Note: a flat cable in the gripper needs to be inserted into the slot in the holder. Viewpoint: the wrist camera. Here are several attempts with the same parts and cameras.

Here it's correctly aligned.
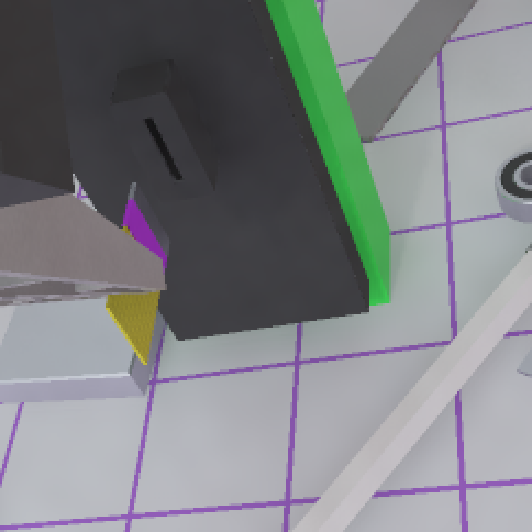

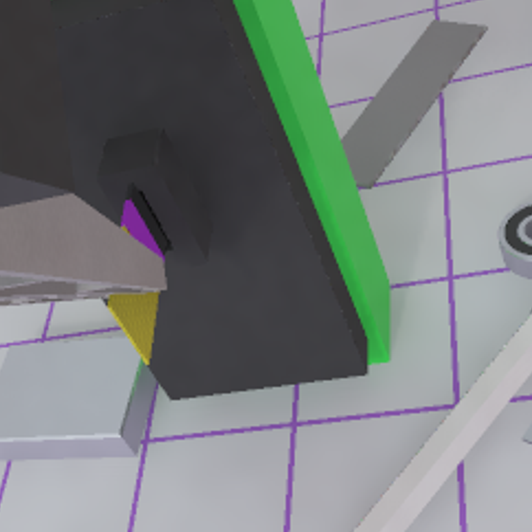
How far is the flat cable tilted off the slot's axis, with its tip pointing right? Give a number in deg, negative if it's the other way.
-2

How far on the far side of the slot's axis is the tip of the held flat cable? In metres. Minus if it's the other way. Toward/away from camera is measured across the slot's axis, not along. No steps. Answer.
-0.0021
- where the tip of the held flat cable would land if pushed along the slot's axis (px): (148, 212)
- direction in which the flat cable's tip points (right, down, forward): [0.05, -0.77, 0.64]

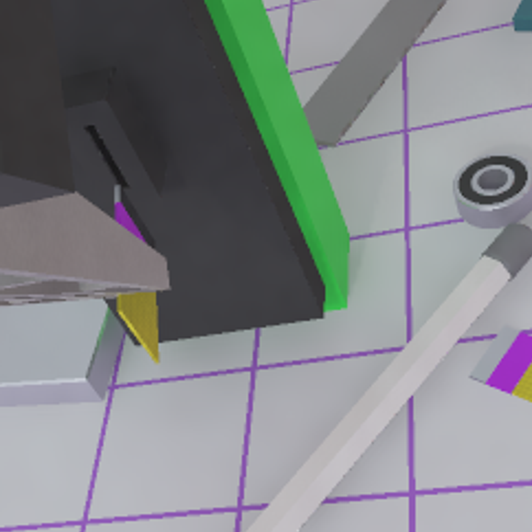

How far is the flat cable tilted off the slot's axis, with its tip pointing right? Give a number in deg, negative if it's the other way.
-10

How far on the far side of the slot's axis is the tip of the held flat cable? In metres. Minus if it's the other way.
-0.0025
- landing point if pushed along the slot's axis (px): (147, 157)
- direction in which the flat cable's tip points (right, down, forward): [-0.10, -0.77, 0.63]

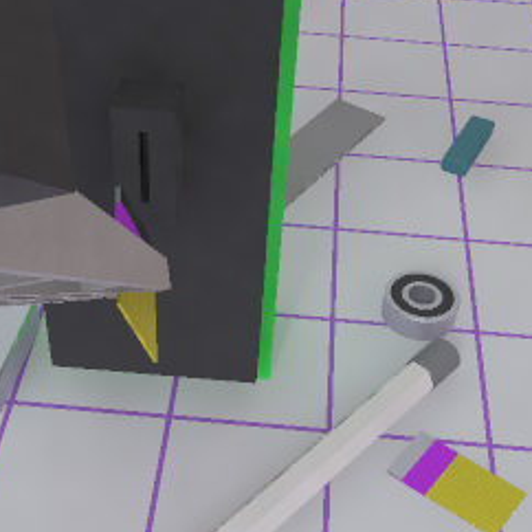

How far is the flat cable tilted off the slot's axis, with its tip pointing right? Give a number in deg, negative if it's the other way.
-10

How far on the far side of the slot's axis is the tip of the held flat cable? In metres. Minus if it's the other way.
0.0029
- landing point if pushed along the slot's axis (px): (144, 182)
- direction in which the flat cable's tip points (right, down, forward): [-0.09, -0.73, 0.68]
